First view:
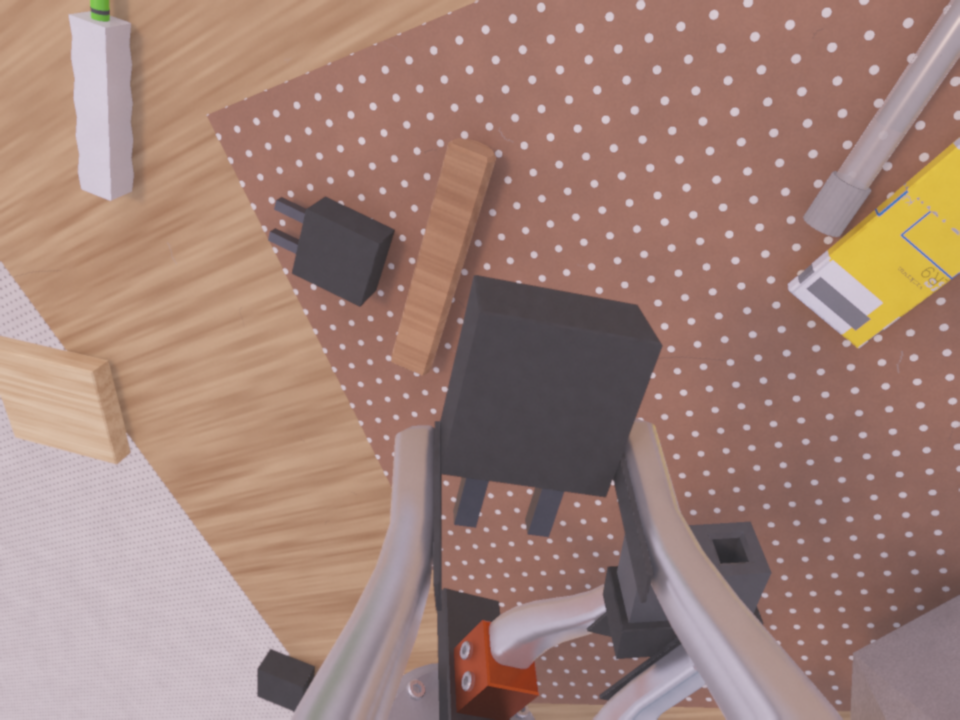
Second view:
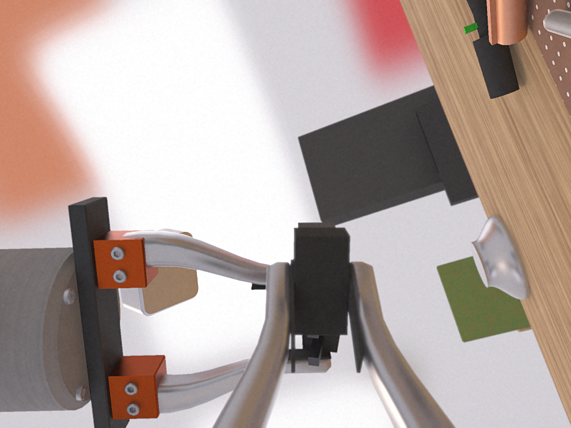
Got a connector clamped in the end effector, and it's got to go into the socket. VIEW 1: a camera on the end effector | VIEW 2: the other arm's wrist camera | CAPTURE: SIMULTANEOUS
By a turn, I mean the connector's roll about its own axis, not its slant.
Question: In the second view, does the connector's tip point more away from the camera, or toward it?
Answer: Toward
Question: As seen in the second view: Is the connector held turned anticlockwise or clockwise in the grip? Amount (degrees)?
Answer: 2° clockwise
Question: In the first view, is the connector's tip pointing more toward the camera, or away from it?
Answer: Away
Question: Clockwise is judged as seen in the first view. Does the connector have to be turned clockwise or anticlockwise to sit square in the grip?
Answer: Clockwise
